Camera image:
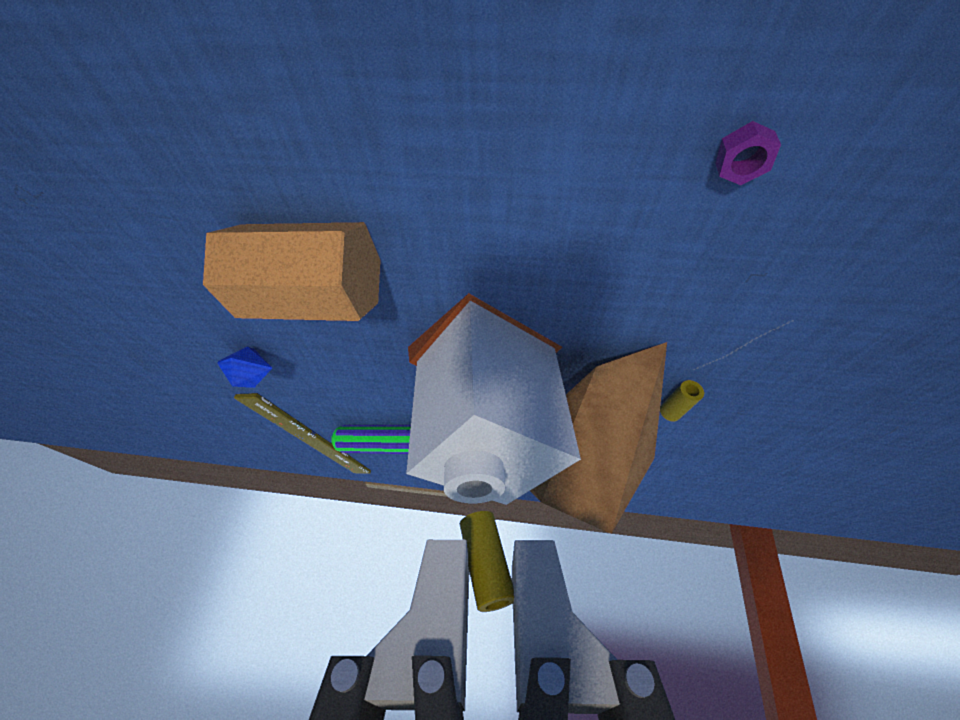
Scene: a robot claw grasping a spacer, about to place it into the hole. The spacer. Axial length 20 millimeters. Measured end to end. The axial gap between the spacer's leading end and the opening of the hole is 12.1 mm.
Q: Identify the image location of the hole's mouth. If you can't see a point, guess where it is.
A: (474, 489)

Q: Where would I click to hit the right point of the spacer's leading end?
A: (494, 515)

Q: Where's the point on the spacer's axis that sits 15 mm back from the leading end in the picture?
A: (491, 581)

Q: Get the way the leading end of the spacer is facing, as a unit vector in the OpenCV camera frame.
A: [-0.23, -0.70, 0.68]

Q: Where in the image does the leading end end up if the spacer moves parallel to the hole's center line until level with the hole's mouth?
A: (475, 477)

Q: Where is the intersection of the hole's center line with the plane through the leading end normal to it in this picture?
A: (475, 531)

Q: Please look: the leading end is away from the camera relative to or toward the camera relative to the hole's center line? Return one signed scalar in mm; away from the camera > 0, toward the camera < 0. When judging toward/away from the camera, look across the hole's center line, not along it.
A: -7

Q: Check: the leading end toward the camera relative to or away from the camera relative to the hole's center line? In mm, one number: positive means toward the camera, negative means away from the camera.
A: +7

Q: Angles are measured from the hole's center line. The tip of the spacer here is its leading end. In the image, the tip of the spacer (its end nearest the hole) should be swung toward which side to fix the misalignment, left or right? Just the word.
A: right
